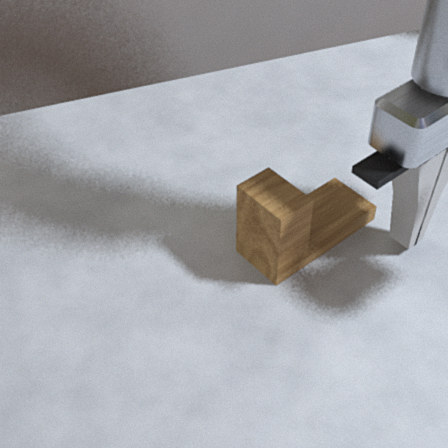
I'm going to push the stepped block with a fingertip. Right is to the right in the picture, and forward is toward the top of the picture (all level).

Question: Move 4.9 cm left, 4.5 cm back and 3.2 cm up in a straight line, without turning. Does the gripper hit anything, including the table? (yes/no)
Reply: no
